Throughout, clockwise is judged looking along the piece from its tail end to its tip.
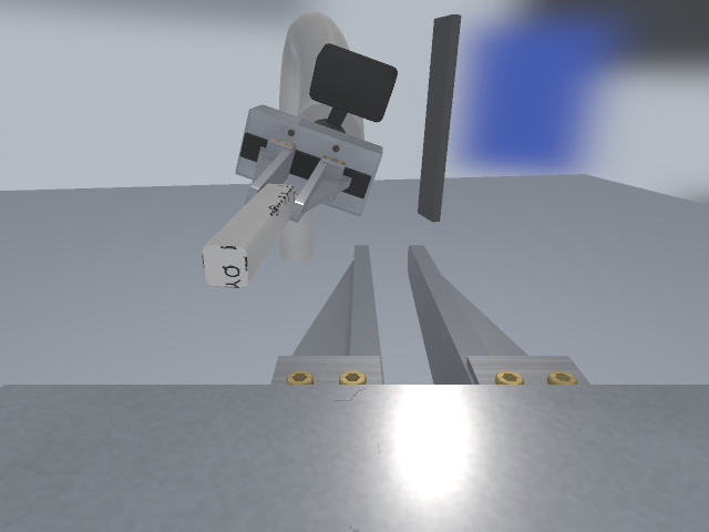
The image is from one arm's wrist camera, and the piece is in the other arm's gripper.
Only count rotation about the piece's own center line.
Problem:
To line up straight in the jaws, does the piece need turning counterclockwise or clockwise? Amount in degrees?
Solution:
17 degrees counterclockwise
